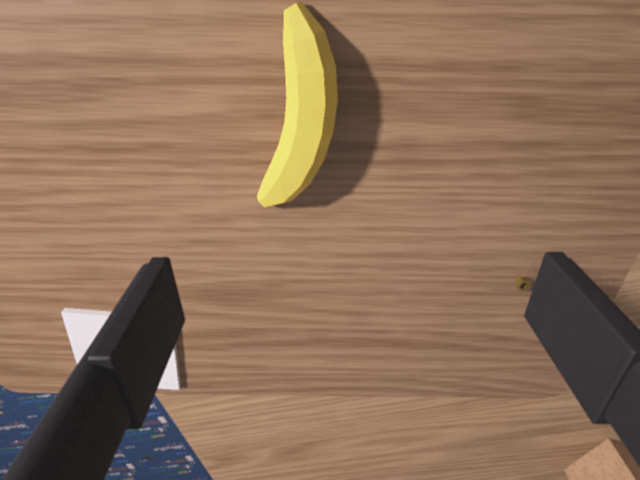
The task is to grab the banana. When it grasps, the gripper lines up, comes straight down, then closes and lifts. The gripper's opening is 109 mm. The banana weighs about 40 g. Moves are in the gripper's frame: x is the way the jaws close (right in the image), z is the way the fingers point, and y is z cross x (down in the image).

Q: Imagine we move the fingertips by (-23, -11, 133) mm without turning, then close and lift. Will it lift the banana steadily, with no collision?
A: Yes
